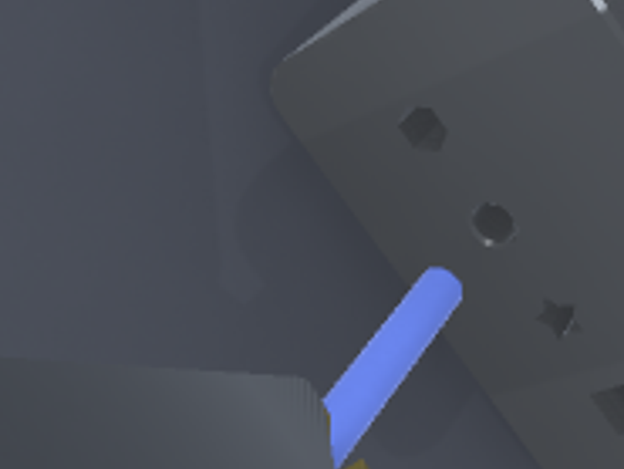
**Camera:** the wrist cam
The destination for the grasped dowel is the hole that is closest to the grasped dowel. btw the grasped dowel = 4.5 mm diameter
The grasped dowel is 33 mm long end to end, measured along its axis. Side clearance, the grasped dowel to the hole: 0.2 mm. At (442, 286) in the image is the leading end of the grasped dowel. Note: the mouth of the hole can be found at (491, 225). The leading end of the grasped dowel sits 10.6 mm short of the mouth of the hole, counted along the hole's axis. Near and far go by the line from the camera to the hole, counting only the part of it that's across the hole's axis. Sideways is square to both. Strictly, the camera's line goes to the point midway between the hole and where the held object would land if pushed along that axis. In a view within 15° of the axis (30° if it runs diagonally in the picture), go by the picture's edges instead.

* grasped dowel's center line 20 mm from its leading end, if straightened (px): (337, 424)
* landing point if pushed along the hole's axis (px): (487, 227)
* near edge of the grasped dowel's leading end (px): (451, 274)
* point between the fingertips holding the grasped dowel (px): (325, 449)
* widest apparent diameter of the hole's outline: 47 px
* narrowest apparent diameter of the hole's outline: 34 px
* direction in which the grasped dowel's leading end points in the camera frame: [0.43, -0.45, 0.79]
